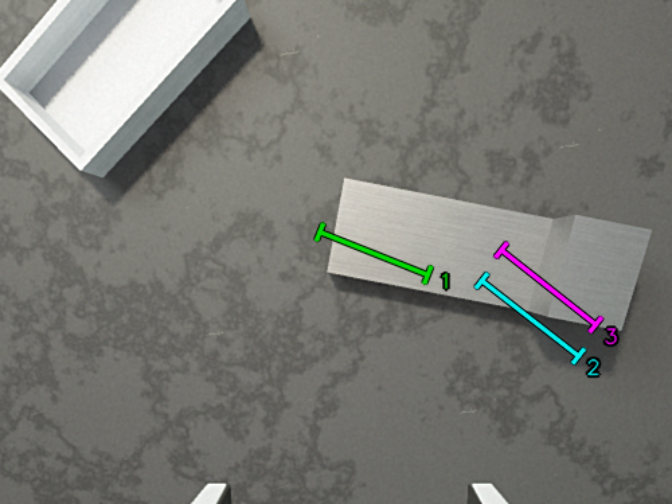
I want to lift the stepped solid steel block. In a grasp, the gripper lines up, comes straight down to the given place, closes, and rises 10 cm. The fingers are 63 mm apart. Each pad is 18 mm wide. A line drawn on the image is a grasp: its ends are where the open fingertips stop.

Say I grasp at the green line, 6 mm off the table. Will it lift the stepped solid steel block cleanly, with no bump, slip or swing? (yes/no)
no
